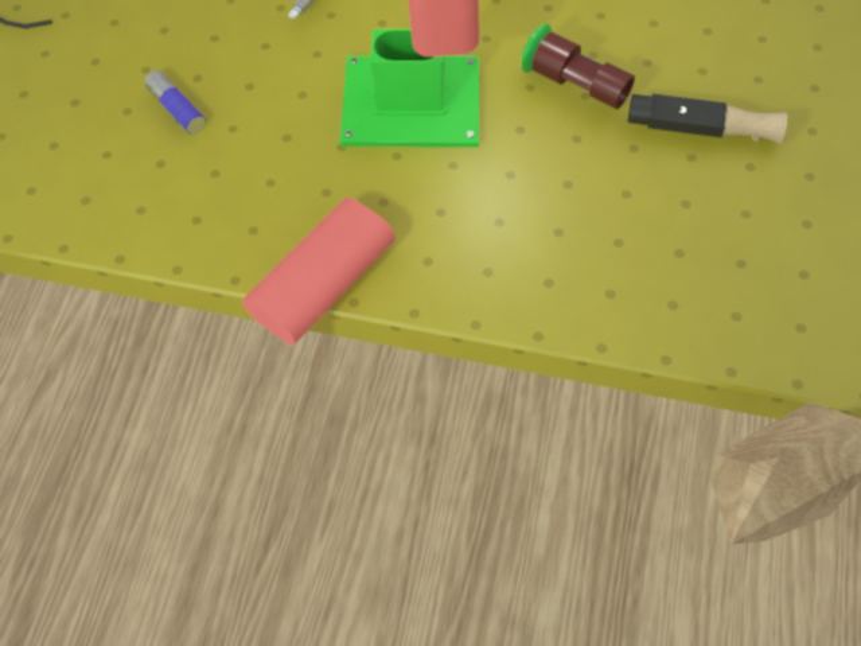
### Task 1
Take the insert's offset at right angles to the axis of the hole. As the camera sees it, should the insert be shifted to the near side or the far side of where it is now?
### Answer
the far side

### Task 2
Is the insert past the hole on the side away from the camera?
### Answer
No

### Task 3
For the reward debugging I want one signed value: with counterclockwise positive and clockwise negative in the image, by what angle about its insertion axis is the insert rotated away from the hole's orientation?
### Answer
5°

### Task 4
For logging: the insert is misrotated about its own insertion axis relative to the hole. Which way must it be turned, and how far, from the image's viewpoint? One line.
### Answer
clockwise 5 degrees

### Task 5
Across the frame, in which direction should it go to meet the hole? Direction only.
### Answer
left

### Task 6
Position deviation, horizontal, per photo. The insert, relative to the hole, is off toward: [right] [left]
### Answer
Right
